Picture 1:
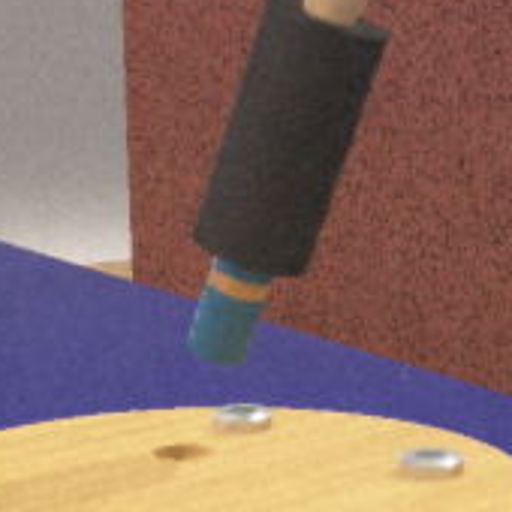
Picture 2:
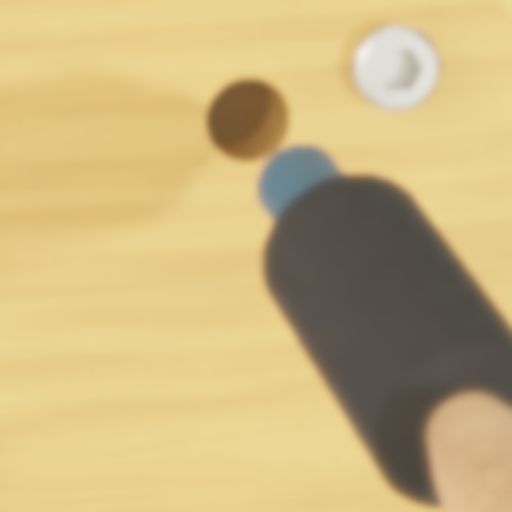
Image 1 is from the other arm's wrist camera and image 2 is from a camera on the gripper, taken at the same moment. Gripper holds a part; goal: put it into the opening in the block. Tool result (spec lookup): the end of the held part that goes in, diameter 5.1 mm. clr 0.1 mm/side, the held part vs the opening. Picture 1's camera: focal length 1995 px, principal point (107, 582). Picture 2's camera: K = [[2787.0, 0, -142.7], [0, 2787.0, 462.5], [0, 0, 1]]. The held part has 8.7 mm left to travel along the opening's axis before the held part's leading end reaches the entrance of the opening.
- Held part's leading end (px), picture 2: (296, 180)
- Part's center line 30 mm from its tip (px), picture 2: (473, 438)
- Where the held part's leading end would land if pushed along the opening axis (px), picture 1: (217, 454)
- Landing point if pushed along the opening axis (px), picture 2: (274, 161)

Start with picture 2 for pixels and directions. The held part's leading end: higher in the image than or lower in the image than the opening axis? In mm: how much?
Lower, 2.6 mm

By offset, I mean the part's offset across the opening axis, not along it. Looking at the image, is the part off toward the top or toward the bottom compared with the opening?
It's off toward the bottom of the image.
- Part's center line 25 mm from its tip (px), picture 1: (312, 64)

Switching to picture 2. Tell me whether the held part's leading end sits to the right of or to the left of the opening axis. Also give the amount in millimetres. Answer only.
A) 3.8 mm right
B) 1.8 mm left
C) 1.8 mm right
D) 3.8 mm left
C

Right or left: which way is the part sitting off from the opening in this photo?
right

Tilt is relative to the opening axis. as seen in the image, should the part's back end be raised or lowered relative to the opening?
it should be raised.

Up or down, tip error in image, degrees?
Up 18°

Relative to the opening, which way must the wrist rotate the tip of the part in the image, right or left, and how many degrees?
Right, 10 degrees
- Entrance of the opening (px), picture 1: (182, 452)
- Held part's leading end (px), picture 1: (215, 352)
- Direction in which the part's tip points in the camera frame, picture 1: [-0.28, 0.85, 0.45]
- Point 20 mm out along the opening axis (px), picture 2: (296, 162)
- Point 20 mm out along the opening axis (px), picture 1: (175, 217)
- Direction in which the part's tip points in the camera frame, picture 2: [-0.17, -0.52, 0.83]
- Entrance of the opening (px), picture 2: (248, 119)

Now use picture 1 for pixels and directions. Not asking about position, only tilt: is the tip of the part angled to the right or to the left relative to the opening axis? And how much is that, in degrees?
Left, 19°

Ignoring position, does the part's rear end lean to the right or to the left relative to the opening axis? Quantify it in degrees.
Right, 19°
